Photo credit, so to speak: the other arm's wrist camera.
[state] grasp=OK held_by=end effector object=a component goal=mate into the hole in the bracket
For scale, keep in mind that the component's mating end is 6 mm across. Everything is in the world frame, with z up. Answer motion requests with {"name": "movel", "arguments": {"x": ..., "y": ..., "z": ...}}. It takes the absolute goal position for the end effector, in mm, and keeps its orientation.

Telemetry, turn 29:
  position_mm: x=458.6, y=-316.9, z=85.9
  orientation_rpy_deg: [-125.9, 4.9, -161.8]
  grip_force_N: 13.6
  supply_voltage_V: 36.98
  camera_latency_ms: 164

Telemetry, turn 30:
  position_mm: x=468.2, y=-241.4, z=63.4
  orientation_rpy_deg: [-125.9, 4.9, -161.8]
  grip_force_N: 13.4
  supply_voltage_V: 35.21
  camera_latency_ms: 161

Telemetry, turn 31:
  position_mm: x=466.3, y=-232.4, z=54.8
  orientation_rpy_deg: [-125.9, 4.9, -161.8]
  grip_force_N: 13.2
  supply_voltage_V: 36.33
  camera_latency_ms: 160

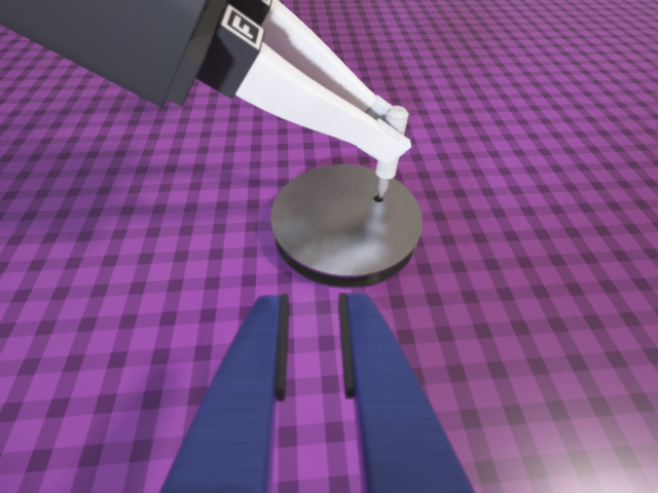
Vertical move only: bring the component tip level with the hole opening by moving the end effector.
{"name": "movel", "arguments": {"x": 466.3, "y": -232.4, "z": 54.6}}
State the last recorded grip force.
13.2 N
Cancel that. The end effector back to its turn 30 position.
{"name": "movel", "arguments": {"x": 468.2, "y": -241.4, "z": 63.4}}
